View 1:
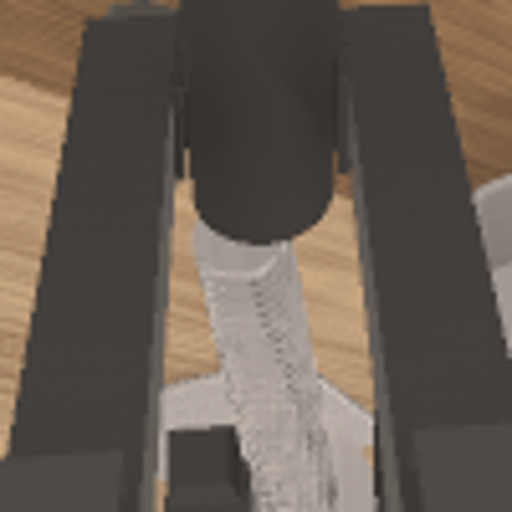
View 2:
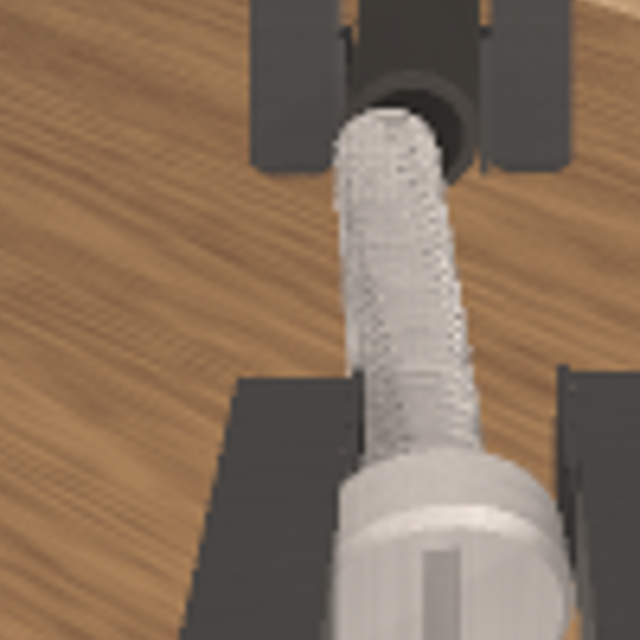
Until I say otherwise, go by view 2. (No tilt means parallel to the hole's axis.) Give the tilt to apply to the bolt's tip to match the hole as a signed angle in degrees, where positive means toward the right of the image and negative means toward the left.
+6°
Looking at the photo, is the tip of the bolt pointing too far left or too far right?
It's pointing too far left.
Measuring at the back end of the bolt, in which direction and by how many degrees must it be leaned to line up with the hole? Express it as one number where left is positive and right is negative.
+6°
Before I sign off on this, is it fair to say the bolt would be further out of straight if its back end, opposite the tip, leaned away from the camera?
Yes
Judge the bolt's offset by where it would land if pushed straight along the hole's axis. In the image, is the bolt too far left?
Yes
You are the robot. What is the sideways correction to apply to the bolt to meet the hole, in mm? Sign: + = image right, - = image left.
+2.4 mm
